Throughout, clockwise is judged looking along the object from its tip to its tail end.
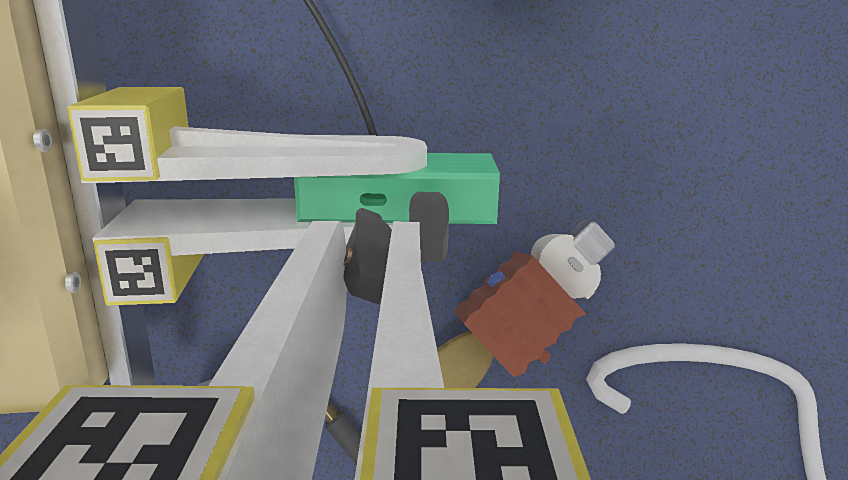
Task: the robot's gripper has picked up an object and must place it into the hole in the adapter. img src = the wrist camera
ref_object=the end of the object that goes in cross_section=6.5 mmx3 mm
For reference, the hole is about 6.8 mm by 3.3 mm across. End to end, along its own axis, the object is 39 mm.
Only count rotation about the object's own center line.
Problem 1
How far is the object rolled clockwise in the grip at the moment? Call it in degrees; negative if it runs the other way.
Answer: -23
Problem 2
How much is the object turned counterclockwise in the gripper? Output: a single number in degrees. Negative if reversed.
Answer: 23
